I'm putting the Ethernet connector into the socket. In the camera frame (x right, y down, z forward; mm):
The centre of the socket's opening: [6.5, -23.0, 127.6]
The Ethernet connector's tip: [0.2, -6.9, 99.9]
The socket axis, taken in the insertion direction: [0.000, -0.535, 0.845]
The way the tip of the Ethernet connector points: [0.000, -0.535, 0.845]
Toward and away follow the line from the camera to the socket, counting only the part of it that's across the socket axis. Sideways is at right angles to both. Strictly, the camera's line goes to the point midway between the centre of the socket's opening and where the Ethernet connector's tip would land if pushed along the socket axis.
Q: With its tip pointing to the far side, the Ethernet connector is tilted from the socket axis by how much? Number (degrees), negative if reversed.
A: 0
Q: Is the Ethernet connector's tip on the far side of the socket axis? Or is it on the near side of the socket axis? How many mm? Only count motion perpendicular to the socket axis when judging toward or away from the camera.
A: near side, 1.7 mm
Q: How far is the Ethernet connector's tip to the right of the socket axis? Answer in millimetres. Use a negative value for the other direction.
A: -6.1
